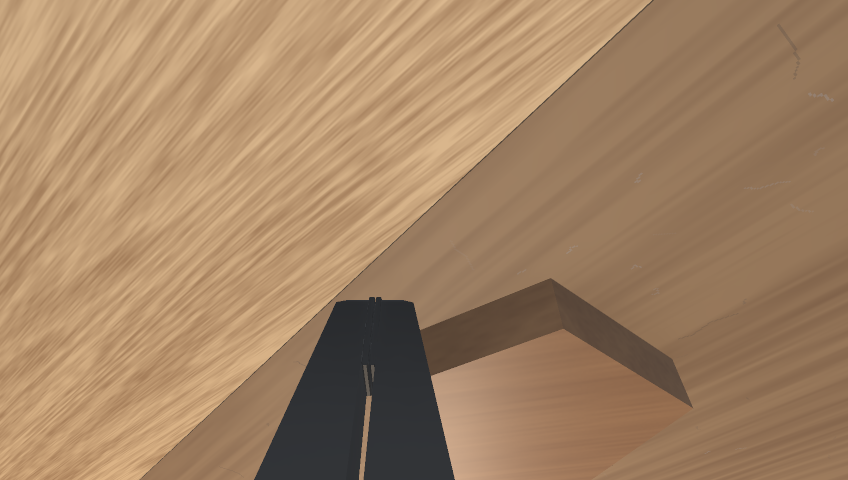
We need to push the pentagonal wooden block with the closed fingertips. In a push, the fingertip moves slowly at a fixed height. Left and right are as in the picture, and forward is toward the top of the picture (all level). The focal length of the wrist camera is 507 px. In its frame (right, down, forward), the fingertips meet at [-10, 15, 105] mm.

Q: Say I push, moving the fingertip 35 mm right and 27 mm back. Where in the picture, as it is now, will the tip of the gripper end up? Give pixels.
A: [528, 387]

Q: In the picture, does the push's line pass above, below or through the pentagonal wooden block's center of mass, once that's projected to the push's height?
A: Above it

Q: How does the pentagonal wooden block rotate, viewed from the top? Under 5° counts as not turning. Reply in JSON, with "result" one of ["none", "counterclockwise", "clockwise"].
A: {"result": "clockwise"}
